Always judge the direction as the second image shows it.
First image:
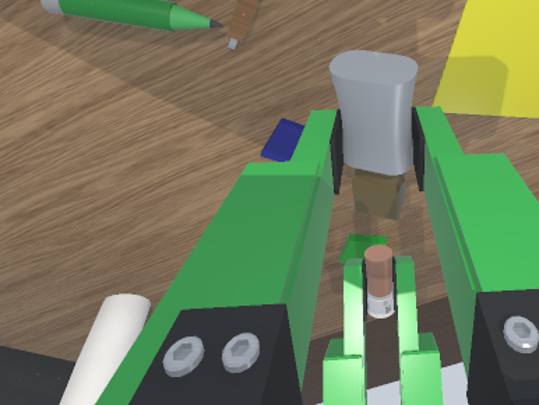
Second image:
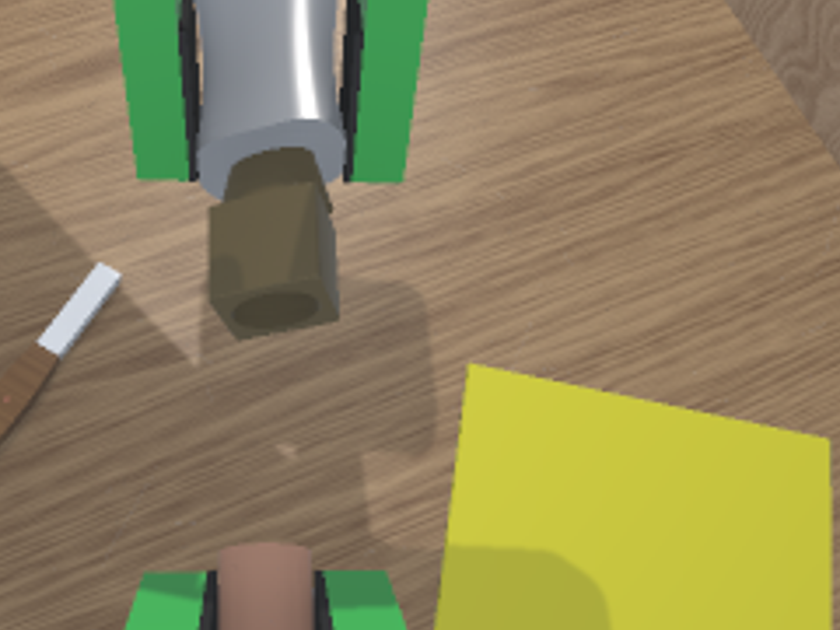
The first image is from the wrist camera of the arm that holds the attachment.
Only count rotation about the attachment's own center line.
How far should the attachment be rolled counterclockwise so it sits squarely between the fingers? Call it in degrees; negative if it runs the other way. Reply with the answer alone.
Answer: -19

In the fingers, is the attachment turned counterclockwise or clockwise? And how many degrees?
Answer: 19 degrees counterclockwise

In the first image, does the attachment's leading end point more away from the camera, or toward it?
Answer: away
